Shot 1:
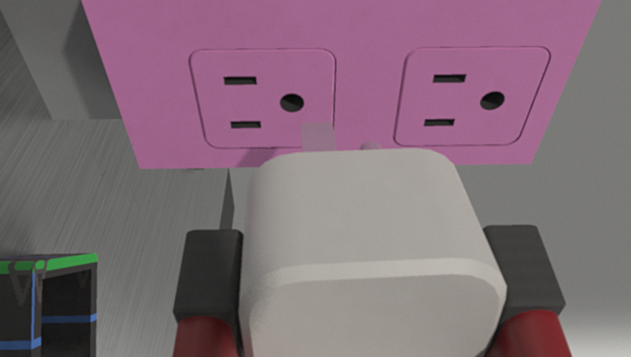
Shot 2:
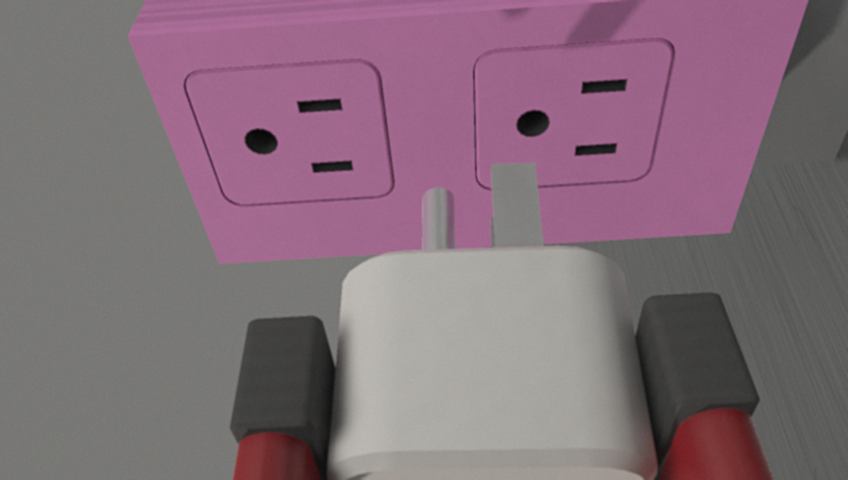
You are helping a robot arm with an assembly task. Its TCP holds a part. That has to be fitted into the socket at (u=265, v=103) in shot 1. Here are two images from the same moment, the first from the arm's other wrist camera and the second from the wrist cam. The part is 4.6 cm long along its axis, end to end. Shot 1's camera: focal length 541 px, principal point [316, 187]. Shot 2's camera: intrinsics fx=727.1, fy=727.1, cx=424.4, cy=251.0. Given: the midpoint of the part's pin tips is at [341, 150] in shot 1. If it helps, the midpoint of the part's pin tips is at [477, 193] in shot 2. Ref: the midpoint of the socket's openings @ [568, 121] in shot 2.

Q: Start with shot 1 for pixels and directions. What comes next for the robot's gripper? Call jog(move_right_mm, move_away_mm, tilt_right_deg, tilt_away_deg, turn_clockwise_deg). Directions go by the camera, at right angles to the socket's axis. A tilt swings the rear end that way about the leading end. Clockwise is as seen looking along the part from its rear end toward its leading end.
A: jog(-16.2, 0.7, -2, 9, 0)
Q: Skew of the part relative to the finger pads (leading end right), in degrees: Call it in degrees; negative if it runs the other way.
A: -2
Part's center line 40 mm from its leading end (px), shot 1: [367, 305]
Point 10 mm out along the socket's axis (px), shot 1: [264, 133]
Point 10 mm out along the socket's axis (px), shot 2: [578, 159]
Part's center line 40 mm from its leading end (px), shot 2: [488, 453]
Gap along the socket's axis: 15.8 mm
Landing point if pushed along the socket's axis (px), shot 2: [470, 130]
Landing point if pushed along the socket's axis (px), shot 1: [337, 100]
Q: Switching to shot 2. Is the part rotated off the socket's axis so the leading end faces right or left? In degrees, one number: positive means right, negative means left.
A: 4
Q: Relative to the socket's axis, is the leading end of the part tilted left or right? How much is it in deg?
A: Right, 4°
